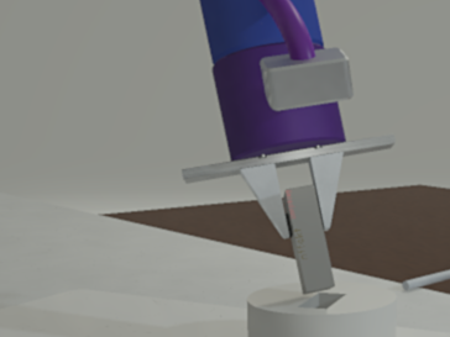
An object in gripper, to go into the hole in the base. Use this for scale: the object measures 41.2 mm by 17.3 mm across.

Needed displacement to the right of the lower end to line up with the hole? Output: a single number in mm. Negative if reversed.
2

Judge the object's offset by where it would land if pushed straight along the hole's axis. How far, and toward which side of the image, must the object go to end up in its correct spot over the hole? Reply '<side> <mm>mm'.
right 2mm

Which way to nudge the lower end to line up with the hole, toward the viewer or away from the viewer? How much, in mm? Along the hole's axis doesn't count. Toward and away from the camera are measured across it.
Can't tell exactly from this view: somewhere between 5 mm toward and 10 mm away. I'd look again from closer, or from another side.

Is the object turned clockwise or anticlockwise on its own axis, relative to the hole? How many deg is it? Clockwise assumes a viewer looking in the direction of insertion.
Anticlockwise, 23 degrees

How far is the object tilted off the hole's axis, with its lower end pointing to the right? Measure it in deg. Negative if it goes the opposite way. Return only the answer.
11

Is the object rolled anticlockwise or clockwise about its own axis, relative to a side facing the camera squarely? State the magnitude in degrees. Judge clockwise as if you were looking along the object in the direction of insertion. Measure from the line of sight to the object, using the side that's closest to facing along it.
Anticlockwise, 4 degrees

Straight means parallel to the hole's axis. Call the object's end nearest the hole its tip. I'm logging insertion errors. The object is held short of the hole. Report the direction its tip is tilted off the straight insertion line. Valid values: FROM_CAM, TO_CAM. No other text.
TO_CAM

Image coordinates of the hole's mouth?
[322, 300]

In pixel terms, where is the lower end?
[318, 290]

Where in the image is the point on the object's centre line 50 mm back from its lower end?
[302, 211]

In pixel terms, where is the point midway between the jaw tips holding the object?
[306, 233]

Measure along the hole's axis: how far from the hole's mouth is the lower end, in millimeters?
8 mm

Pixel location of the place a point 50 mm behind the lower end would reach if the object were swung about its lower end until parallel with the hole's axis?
[318, 210]

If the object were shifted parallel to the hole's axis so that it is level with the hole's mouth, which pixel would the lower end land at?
[318, 303]
